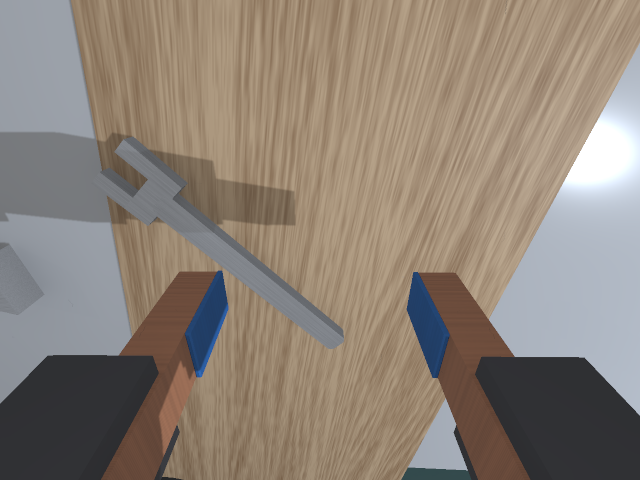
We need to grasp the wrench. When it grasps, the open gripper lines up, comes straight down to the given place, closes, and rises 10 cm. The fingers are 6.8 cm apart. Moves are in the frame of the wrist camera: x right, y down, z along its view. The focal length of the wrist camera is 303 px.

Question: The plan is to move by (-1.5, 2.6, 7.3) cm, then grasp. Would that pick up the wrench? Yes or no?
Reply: Yes

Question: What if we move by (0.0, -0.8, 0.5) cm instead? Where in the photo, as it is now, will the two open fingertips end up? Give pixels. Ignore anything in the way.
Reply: (229, 267) and (405, 268)

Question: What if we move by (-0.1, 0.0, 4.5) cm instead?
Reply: (251, 275) and (382, 276)

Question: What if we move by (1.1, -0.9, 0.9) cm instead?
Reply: (260, 264) and (430, 265)

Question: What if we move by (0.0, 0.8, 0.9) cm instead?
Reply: (232, 307) and (403, 308)

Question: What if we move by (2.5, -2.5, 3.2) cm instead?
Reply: (298, 225) and (440, 226)

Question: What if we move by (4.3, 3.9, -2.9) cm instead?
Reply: (351, 450) and (596, 450)

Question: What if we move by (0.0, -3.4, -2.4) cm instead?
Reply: (199, 187) and (434, 188)

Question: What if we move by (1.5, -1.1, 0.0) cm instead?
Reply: (266, 260) and (450, 261)
